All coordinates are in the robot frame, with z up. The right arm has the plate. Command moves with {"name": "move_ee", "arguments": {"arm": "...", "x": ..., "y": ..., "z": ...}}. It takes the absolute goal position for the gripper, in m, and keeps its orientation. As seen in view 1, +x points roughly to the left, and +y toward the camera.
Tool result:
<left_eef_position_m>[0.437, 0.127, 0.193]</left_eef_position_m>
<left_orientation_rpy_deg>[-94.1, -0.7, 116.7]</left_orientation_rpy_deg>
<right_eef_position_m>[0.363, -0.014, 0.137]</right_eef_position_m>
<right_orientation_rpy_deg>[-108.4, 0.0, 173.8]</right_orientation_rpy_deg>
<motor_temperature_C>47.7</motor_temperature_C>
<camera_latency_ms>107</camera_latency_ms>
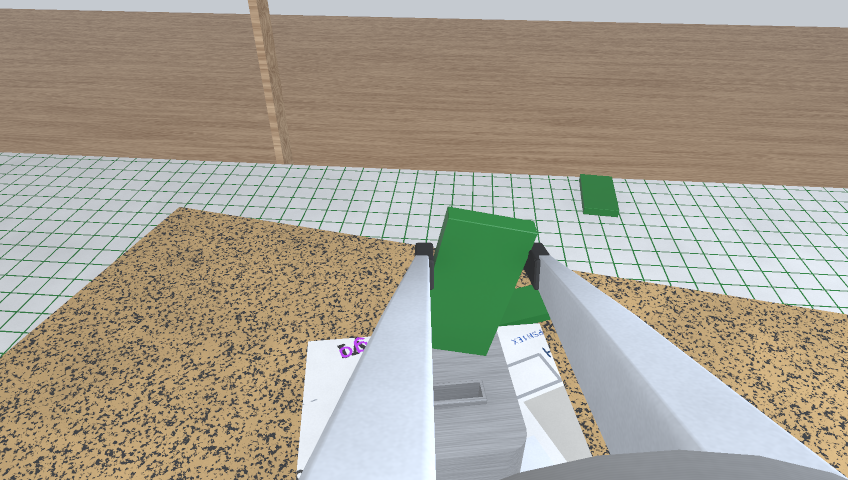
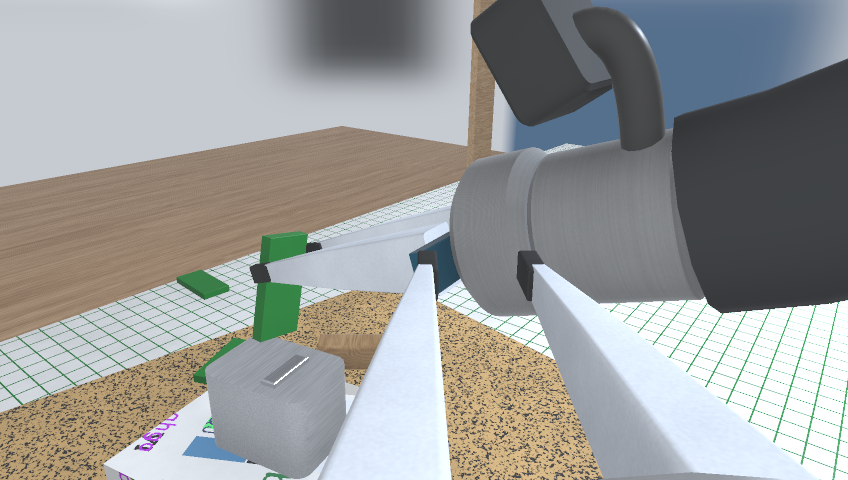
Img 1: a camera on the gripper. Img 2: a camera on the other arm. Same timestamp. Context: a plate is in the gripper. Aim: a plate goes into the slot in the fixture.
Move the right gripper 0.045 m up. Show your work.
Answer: Now at [0.363, -0.014, 0.137]
Move by [0.000, 0.000, 0.045]
x: 0.363 + 0.000 = 0.363
y: -0.014 + 0.000 = -0.014
z: 0.137 + 0.045 = 0.182
So: {"name": "move_ee", "arguments": {"arm": "right", "x": 0.363, "y": -0.014, "z": 0.182}}
